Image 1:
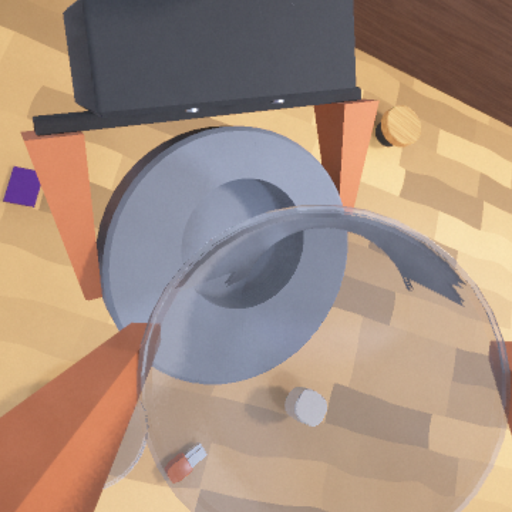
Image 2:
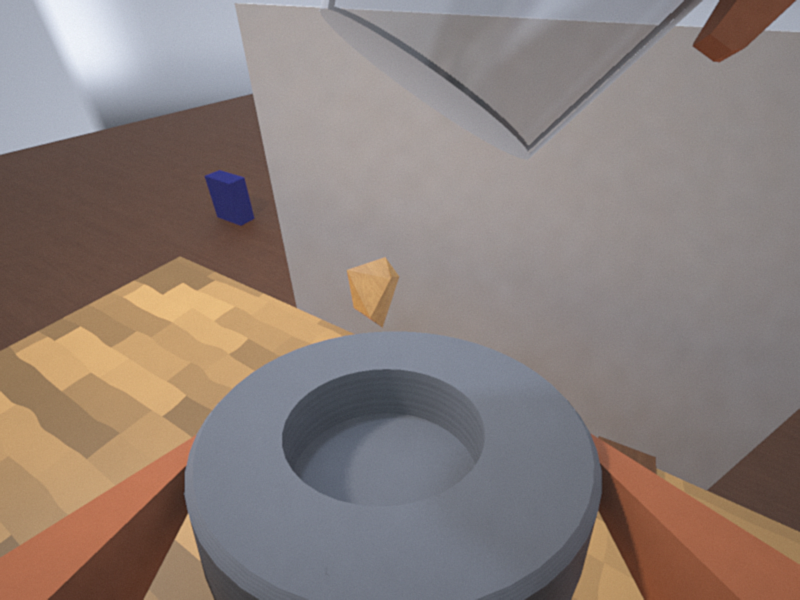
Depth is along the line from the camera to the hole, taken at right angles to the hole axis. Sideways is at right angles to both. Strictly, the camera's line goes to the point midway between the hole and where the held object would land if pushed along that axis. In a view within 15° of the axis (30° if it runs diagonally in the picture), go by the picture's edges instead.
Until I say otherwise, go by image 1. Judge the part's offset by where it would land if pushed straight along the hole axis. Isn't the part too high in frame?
No
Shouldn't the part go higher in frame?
Yes
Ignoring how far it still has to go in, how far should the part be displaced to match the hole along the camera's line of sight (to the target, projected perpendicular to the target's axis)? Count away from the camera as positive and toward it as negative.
+6.7 mm
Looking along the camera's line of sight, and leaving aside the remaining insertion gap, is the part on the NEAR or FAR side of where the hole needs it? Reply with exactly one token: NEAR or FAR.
NEAR
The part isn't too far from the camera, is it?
No, it isn't.
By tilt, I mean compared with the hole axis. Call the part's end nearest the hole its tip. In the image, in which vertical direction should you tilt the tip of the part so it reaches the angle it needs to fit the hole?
Down
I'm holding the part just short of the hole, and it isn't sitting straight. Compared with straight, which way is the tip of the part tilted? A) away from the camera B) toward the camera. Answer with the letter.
A
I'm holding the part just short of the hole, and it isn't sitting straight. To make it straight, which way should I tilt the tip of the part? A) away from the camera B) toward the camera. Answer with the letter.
B
